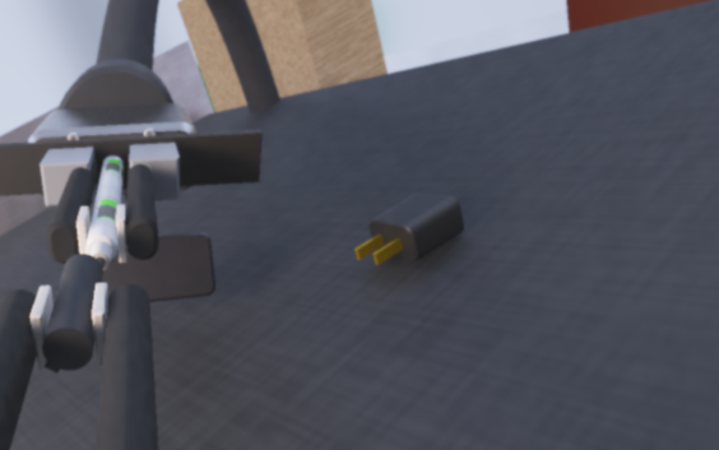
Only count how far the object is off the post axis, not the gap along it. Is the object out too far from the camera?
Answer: Yes
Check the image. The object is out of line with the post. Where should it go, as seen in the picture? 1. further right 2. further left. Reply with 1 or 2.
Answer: 1
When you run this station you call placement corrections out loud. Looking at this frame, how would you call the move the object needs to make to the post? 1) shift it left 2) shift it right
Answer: 2
